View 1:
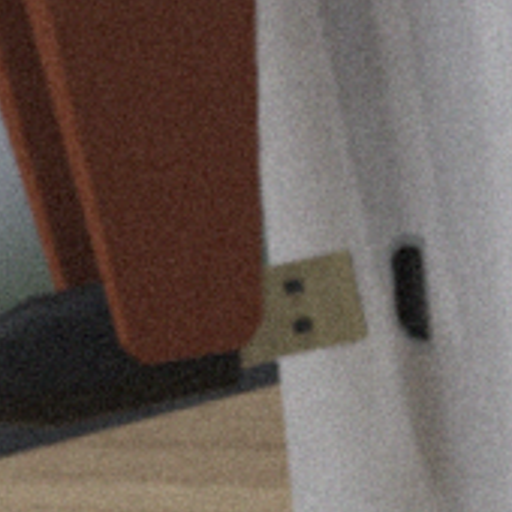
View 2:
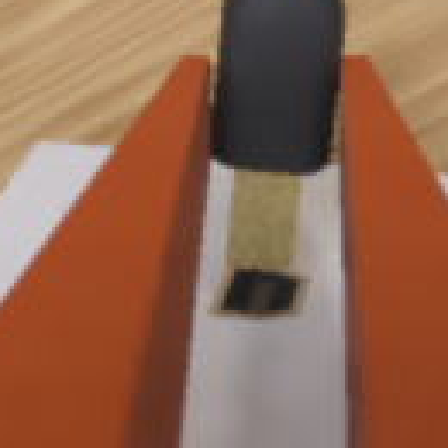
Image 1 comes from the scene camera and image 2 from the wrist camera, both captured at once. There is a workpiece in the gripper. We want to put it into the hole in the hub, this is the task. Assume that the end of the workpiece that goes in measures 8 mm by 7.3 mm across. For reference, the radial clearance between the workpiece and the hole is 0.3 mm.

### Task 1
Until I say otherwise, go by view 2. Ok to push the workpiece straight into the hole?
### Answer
No. Swing the workpiece's tail end 6° to the left and 4° nearer to the camera, pivoting on its tip. Roll it 10° clockwise, as seen from its tail end. Then guide it straight in.
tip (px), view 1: (351, 297)
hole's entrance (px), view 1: (409, 291)
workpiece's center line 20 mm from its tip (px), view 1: (134, 343)
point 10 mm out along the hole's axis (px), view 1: (305, 305)
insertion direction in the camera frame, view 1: [0.93, -0.09, 0.35]
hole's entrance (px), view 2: (261, 292)
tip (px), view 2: (259, 249)
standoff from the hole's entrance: 5.7 mm
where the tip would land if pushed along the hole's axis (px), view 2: (260, 293)
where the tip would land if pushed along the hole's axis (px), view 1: (409, 289)

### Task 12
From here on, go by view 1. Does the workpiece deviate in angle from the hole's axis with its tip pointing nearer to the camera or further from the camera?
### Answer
nearer

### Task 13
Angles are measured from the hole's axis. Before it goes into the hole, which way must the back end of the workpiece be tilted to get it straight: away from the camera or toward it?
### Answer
The back end must be tilted 6° toward the camera.

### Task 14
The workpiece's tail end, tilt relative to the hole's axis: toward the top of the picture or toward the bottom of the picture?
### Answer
down

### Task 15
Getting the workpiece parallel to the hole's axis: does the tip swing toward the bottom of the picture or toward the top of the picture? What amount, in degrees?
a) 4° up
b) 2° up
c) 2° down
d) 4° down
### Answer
d
